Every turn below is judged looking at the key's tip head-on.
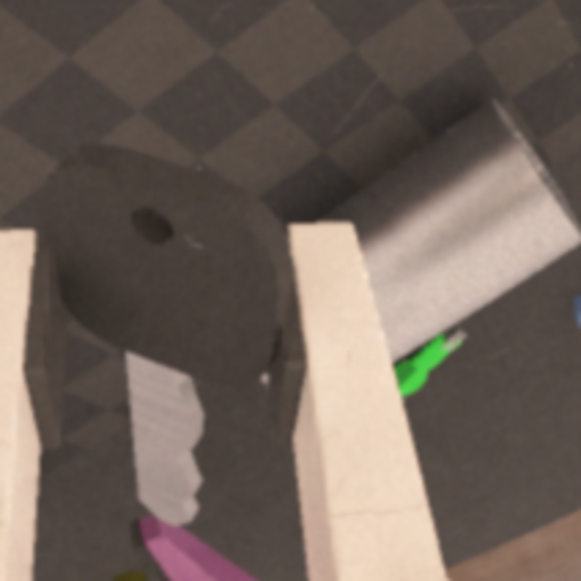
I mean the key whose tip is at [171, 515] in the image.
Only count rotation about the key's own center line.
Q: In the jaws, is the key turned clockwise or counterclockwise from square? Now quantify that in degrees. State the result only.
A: Counterclockwise, 28°
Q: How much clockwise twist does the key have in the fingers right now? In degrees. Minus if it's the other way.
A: -28
